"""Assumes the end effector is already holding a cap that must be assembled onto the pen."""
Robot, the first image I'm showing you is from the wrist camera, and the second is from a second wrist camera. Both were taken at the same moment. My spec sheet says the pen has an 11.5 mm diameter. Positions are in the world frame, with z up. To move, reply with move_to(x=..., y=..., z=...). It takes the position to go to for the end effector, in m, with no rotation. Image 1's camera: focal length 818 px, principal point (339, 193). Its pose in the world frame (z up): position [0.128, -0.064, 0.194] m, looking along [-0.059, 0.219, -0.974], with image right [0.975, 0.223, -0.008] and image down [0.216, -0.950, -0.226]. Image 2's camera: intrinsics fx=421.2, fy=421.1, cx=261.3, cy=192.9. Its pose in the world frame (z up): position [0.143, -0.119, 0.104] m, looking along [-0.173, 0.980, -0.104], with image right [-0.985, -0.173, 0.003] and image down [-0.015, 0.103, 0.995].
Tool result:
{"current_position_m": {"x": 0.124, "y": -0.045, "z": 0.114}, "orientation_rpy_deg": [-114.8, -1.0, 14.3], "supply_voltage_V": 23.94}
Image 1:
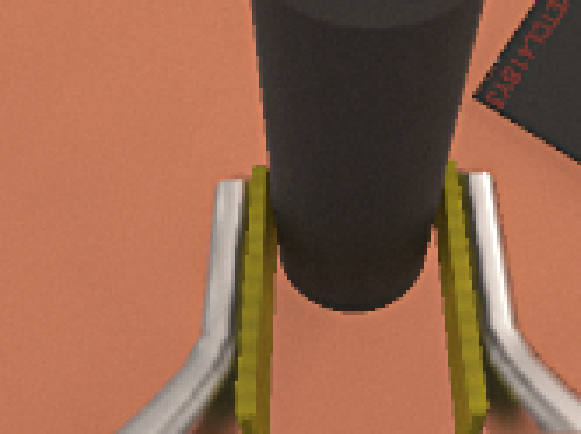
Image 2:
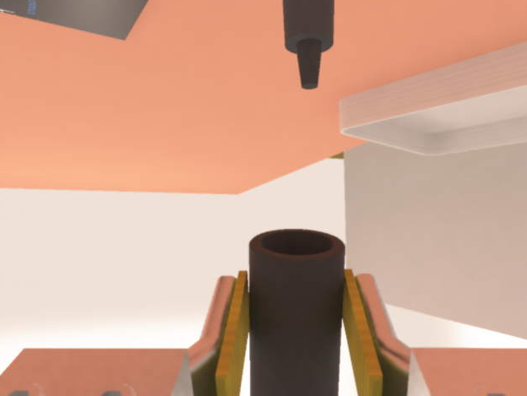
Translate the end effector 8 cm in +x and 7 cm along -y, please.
move_to(x=0.204, y=-0.115, z=0.114)

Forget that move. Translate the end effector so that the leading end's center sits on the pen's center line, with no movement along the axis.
move_to(x=0.117, y=-0.032, z=0.114)
